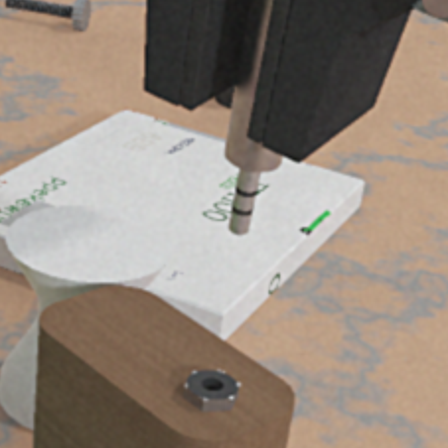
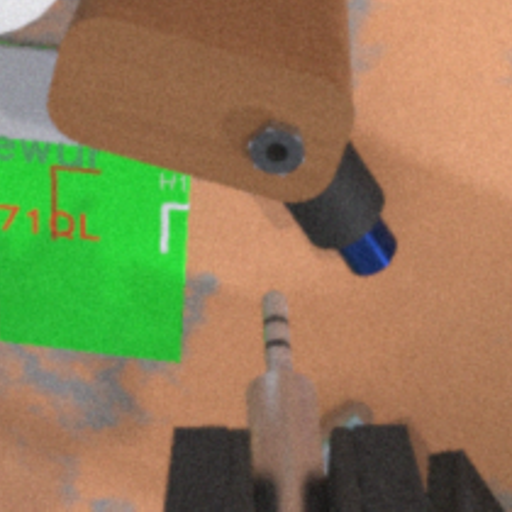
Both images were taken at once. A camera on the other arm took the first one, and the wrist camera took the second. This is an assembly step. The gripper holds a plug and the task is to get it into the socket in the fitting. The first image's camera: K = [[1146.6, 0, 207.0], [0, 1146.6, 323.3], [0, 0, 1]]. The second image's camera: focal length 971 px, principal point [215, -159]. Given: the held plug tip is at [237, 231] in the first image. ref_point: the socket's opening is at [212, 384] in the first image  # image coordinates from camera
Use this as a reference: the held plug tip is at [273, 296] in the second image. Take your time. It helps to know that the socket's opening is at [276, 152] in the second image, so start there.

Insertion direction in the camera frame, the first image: [-0.12, 0.85, 0.51]
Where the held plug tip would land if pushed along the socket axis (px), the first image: [214, 386]
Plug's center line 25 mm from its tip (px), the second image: [287, 483]
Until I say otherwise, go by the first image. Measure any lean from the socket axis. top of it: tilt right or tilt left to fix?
left
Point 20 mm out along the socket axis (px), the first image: [227, 284]
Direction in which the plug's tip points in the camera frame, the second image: [-0.01, -0.46, 0.89]
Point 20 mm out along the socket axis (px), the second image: [271, 240]
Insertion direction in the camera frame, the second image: [0.10, -0.36, 0.93]
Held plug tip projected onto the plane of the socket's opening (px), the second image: [280, 154]
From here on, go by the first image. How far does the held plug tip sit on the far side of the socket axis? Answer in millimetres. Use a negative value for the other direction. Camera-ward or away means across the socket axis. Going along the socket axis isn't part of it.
-0.6
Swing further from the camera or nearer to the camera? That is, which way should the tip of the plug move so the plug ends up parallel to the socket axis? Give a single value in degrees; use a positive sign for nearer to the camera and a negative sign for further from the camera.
9
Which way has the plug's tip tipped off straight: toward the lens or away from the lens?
Away from the lens, by 9°.
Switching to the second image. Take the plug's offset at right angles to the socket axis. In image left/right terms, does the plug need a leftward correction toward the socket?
Yes
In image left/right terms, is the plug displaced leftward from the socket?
No
